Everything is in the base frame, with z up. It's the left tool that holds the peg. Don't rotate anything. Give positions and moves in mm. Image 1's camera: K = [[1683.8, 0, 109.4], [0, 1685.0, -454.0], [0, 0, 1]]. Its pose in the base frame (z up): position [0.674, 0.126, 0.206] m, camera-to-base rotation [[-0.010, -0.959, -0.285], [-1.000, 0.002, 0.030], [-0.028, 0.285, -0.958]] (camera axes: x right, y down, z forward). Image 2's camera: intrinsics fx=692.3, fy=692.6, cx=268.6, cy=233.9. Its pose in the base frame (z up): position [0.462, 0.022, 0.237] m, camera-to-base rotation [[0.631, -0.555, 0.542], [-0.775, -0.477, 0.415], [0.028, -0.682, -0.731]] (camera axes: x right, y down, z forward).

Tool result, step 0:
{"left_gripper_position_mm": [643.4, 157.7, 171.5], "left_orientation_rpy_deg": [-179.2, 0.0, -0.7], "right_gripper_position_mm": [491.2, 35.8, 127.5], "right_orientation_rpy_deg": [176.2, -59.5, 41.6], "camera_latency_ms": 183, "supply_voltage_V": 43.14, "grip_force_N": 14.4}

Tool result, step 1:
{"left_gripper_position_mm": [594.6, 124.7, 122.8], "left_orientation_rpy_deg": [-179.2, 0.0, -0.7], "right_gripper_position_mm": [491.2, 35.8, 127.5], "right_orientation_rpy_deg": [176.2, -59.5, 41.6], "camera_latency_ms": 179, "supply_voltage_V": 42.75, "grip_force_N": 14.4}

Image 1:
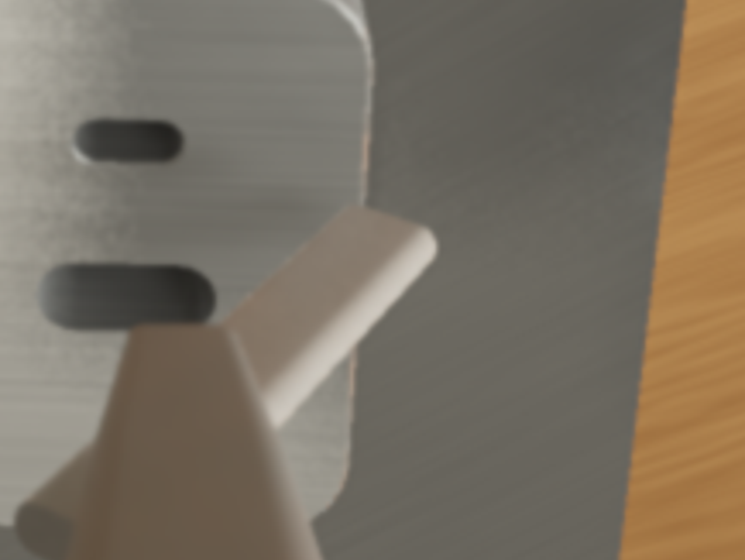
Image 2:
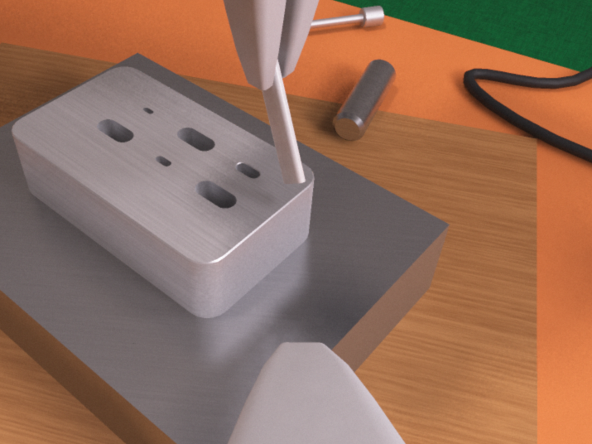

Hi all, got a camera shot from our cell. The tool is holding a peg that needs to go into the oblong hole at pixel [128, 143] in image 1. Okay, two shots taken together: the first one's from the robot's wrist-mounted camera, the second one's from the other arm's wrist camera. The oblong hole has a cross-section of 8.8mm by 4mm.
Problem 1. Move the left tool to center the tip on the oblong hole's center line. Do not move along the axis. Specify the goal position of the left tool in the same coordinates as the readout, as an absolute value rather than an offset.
[596.5, 144.4, 122.8]
